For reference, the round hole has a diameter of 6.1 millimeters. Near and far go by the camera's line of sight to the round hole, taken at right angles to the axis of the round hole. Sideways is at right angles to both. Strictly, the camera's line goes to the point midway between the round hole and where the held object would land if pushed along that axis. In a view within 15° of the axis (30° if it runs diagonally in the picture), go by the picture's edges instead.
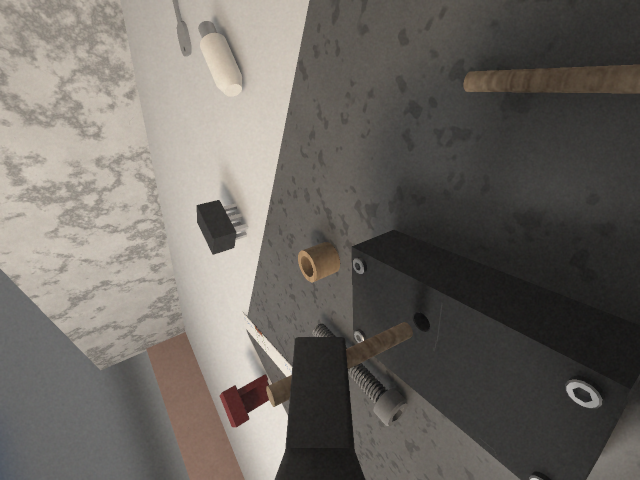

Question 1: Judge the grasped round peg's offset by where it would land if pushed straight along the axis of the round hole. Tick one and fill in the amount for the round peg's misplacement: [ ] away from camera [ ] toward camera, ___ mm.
Away from camera, 1.6 mm

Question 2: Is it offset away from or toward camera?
Away

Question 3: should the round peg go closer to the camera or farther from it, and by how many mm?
closer to the camera, 1.6 mm

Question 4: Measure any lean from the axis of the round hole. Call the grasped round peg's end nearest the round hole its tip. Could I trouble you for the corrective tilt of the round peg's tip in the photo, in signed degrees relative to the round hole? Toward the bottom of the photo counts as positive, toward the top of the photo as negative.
-5°
